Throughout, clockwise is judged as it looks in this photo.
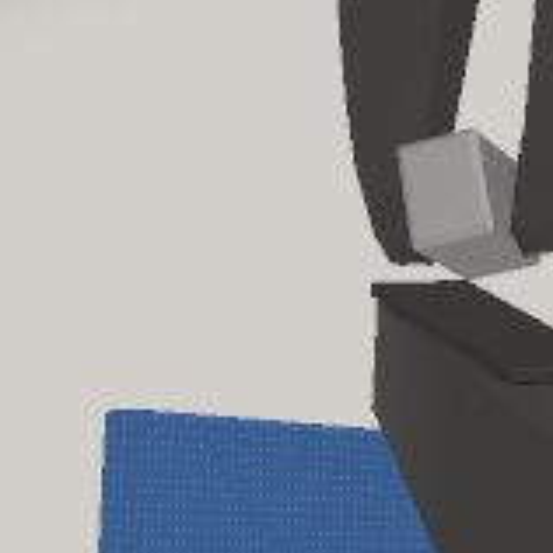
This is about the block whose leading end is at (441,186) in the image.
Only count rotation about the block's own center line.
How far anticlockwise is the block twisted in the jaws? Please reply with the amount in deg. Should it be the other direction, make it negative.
8
